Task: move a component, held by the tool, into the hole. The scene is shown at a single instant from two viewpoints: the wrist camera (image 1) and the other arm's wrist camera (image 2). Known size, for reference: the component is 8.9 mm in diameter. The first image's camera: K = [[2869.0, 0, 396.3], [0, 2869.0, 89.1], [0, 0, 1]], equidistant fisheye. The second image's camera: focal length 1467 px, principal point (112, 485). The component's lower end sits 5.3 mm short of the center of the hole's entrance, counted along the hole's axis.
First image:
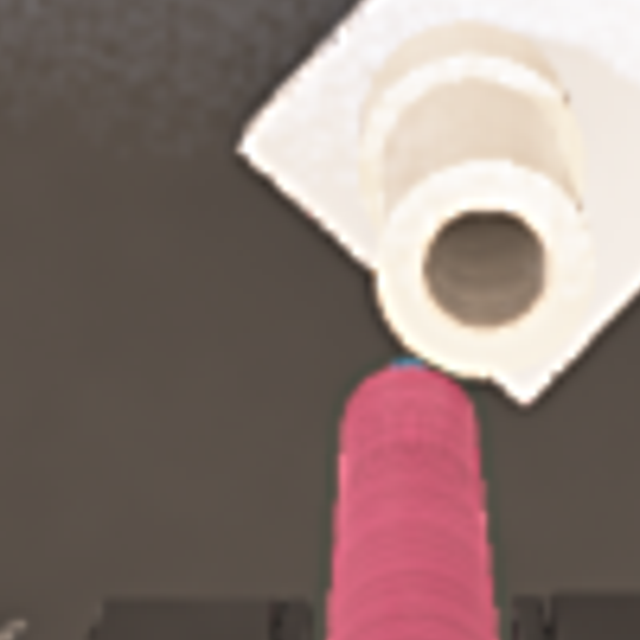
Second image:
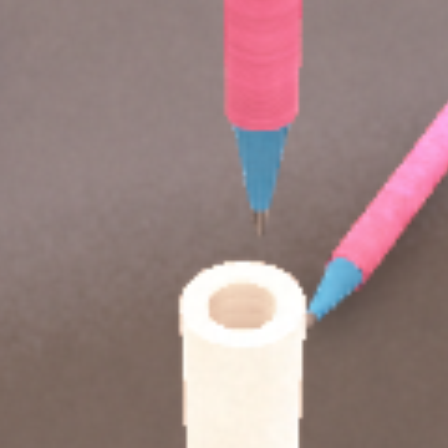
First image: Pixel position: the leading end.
(408, 358)
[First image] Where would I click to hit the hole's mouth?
(486, 269)
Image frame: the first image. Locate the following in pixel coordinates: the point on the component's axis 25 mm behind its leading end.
(409, 452)
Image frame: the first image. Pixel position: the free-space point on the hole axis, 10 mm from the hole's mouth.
(490, 299)
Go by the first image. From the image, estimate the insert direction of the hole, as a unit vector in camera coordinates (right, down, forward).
[0.00, -0.15, 0.99]
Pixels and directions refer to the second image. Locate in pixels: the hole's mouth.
(242, 303)
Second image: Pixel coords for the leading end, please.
(259, 234)
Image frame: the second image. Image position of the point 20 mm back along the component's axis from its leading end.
(261, 107)
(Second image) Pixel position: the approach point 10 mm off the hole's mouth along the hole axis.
(242, 245)
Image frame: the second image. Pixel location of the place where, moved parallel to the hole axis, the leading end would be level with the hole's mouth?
(259, 264)
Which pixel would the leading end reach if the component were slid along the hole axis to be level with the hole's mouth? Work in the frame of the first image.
(408, 340)
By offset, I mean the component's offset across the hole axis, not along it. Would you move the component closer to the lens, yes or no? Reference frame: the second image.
Yes
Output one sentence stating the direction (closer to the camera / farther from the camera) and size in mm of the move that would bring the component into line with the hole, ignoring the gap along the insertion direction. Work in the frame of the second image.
Move it 7.7 mm closer to the camera.
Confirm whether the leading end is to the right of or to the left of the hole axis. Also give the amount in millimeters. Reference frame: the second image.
2.2 mm right
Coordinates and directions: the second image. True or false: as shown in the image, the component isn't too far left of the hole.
True
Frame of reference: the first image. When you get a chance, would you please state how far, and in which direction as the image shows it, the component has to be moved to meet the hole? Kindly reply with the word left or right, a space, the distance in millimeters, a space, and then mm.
right 5.8 mm
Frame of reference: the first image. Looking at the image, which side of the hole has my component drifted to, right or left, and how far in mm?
Left, 5.8 mm
